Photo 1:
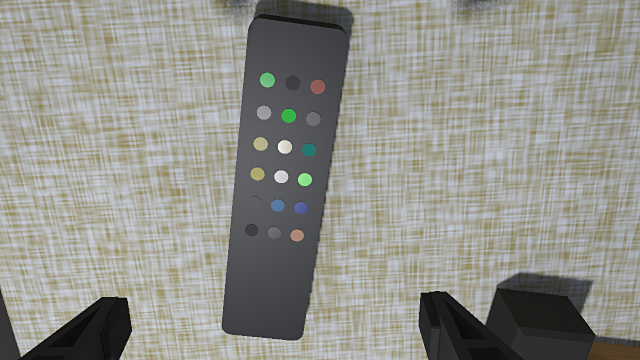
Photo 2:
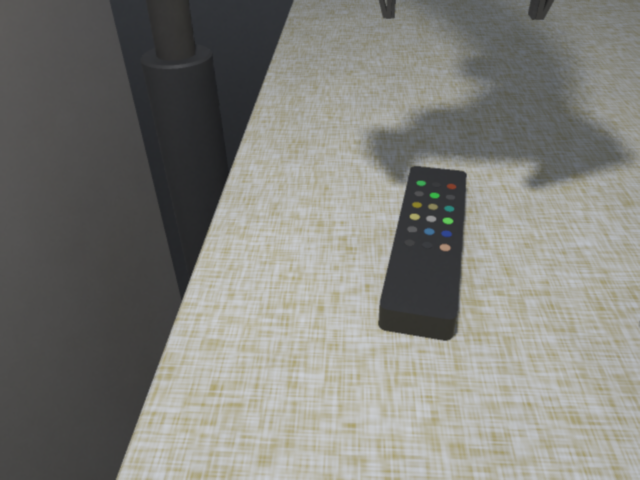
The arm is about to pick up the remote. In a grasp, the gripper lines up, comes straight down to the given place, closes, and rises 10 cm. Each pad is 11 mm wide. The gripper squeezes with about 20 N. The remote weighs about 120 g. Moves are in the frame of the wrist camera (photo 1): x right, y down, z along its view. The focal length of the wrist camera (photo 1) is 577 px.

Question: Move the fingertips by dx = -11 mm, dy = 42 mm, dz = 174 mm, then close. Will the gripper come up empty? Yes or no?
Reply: No

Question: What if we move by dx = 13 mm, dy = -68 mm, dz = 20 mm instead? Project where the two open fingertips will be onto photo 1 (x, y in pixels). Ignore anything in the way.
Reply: (192, 77) and (449, 74)

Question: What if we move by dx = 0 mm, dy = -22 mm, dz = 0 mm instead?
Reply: (130, 233) and (419, 229)

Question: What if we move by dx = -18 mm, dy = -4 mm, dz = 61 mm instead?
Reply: (136, 267) and (345, 263)

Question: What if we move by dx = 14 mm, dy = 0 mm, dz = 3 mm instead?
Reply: (184, 311) and (468, 306)
